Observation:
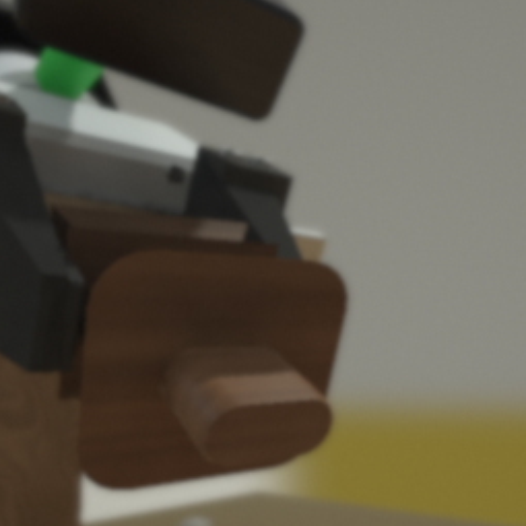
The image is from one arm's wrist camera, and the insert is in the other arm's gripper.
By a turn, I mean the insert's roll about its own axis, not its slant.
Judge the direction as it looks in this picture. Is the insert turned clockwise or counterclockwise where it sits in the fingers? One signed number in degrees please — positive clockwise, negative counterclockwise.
-4

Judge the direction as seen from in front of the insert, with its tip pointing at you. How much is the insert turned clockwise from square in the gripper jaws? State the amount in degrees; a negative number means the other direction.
-4

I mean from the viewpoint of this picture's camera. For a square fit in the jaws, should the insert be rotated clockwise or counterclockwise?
Clockwise
